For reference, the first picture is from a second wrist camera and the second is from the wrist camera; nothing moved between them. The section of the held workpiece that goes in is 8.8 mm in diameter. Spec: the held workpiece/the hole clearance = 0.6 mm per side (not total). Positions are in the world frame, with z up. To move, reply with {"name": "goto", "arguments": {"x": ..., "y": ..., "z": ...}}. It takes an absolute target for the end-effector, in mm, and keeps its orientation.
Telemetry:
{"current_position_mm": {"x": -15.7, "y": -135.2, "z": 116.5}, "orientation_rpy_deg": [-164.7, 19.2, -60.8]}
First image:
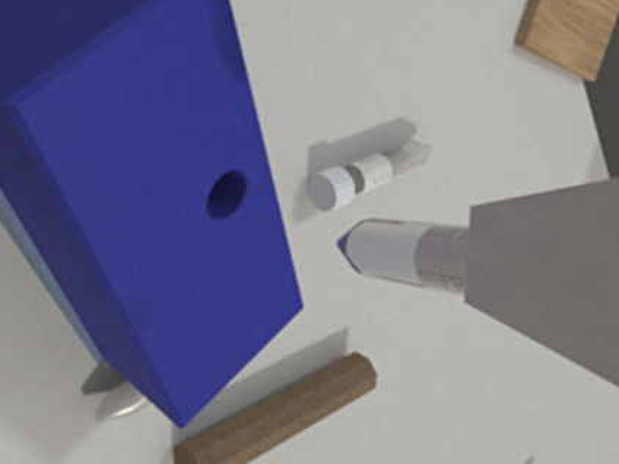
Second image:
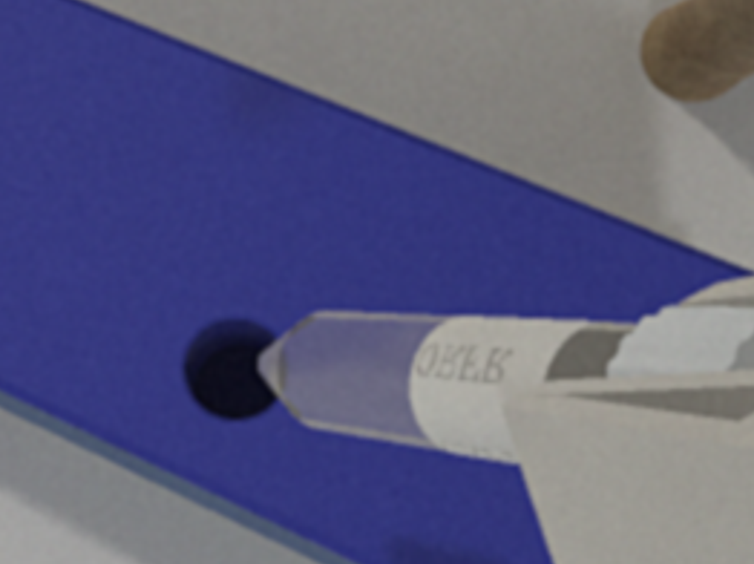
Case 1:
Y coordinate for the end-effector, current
-135.2
